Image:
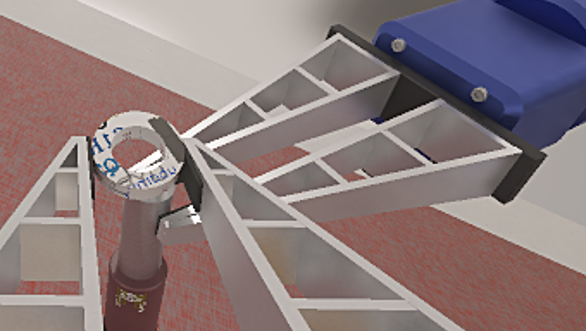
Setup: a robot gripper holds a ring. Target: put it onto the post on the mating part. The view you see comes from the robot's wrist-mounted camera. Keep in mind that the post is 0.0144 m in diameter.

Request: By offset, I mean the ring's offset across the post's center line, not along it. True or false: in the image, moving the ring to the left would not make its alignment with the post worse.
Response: False
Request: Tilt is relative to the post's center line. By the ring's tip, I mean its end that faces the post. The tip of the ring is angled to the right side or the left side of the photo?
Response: It is angled to the left side.
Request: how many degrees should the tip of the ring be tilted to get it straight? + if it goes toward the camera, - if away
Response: +13.9°
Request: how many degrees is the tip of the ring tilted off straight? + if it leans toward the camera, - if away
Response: -13.9°
